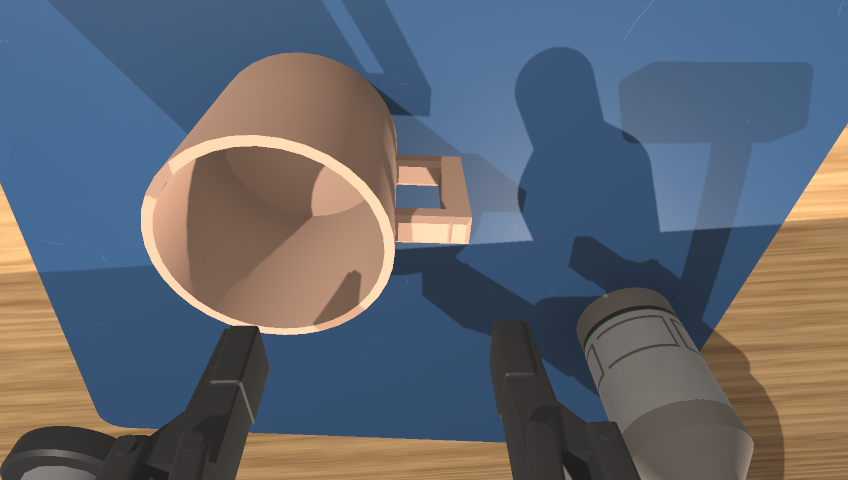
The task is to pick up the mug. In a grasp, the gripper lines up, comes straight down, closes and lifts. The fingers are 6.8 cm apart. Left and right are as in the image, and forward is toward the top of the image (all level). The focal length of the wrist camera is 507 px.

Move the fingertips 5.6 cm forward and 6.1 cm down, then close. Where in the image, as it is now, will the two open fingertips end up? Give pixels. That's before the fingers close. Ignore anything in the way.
[274, 92] and [479, 90]

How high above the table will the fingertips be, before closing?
5.3 cm

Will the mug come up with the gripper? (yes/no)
no
